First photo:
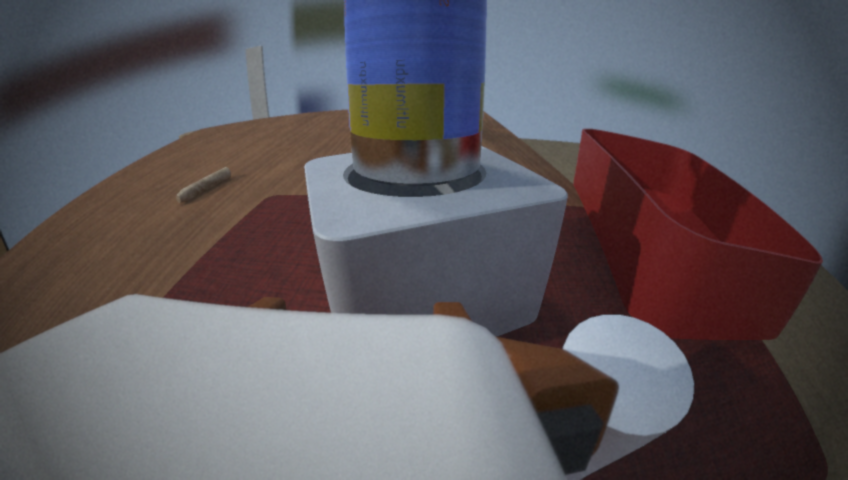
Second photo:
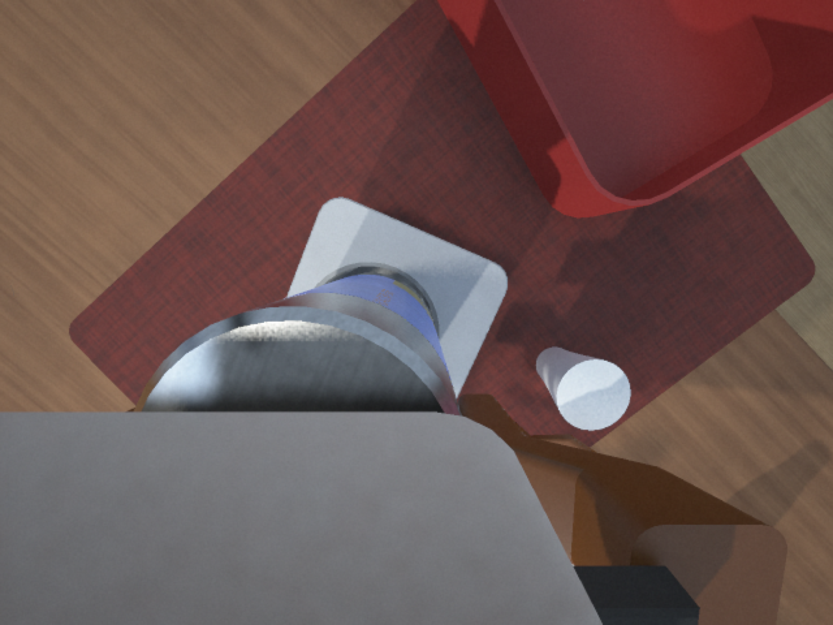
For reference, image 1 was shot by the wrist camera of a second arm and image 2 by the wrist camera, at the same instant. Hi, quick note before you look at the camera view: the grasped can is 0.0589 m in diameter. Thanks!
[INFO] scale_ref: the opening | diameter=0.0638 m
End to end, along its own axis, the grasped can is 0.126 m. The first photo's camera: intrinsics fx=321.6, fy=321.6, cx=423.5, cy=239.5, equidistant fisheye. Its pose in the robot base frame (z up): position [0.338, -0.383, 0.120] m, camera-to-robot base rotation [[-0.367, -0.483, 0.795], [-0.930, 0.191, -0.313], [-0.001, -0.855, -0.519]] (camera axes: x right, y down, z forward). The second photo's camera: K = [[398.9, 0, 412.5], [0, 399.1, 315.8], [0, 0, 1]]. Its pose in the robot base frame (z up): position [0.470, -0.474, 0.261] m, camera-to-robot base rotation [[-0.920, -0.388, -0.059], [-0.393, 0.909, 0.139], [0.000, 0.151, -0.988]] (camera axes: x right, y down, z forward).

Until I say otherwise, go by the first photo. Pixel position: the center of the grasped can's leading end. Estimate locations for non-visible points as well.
(416, 164)
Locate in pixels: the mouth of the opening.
(414, 168)
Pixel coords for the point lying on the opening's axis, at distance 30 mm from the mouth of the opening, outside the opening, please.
(413, 106)
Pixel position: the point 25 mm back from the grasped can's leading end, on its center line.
(416, 112)
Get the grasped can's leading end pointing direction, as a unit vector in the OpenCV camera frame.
[0.00, 0.85, 0.52]
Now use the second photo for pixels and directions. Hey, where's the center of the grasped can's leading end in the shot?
(372, 334)
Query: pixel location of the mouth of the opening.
(369, 332)
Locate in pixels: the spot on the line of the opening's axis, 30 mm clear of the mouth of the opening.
(361, 346)
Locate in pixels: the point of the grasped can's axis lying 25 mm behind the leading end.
(366, 346)
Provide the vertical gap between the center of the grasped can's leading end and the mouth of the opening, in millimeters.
2 mm
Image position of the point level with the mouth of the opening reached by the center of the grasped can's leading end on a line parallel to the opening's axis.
(373, 333)
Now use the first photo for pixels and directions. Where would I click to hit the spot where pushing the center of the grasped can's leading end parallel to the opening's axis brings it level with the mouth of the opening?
(416, 169)
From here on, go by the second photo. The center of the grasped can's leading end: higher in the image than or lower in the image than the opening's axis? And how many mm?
0 mm
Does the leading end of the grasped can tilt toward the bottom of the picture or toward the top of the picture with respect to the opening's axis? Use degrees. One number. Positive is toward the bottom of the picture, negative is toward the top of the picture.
0
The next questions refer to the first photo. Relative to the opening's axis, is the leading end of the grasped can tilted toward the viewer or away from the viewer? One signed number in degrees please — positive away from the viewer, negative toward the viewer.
0
